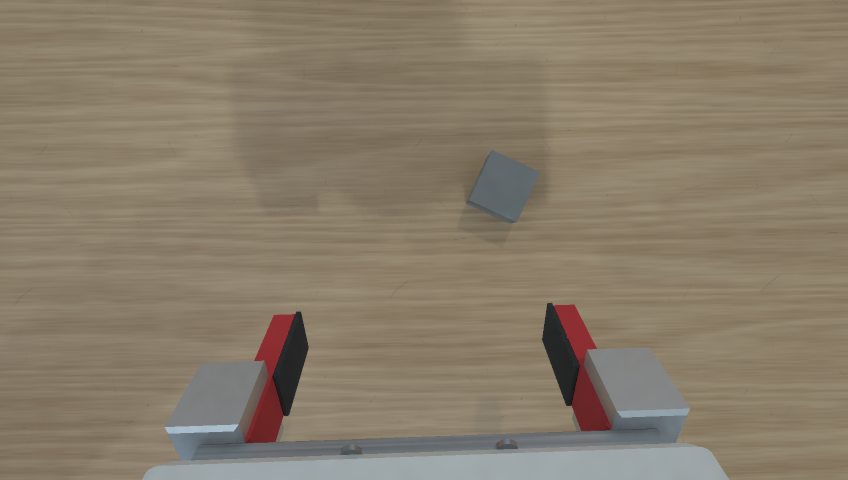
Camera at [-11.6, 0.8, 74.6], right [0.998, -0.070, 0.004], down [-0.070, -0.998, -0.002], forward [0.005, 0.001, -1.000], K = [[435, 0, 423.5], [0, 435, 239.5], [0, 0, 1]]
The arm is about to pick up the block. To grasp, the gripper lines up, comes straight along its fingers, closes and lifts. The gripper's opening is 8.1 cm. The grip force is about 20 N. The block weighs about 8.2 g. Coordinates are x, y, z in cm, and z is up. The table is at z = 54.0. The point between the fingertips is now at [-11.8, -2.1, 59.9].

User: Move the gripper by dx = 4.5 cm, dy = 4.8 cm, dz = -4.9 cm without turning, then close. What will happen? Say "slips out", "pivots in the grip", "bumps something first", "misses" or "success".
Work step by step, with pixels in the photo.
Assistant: Open fingertips: [427, 193] and [606, 187]
Their height above the table: 1.0 cm
Way in: clear.
The fingers overlap it by 1.2 cm from their tips.
Width at the pads: 2.9 cm
Once gripped, the pads press on it head-on.
Weight: about 8.2 g
Center of mass: [501, 188]
The pads can hold that.
Answer: success

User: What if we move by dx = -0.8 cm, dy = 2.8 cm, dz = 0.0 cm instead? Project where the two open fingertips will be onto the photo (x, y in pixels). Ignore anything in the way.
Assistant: [275, 250] and [514, 242]

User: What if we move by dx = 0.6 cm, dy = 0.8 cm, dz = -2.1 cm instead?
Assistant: [333, 296] and [542, 289]
